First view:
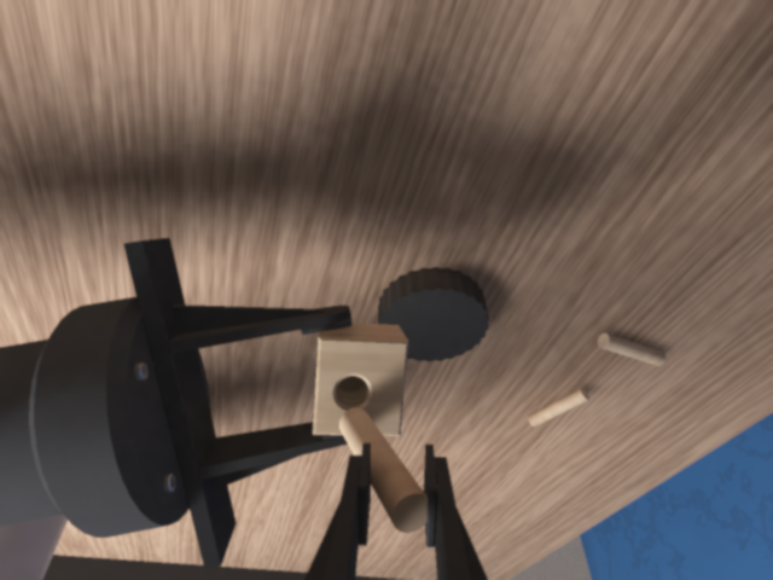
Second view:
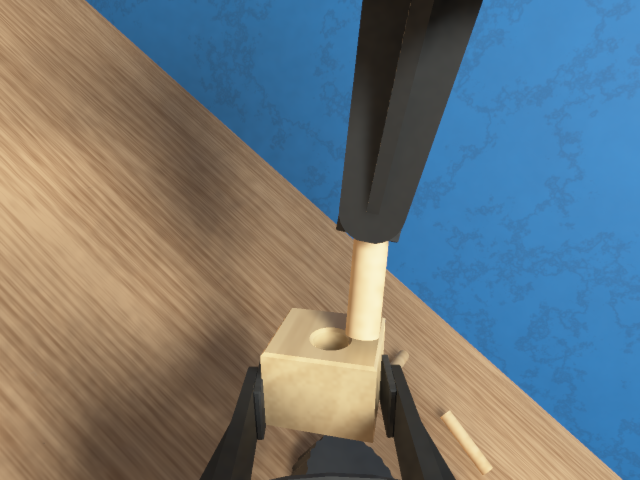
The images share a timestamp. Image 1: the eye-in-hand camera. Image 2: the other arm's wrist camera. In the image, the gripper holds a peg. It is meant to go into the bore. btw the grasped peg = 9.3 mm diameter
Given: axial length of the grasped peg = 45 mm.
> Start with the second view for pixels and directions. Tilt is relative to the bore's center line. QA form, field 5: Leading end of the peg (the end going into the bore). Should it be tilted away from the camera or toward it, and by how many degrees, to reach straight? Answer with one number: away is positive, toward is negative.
13°
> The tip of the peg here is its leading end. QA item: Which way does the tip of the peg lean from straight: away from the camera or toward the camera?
The tip leans 13° toward the camera.
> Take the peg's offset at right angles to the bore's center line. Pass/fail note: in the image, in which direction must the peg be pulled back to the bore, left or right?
Left
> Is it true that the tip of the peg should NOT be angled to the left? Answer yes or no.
yes
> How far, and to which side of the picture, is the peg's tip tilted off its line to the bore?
4° to the left
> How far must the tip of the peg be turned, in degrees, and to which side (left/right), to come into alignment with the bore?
4 degrees, right
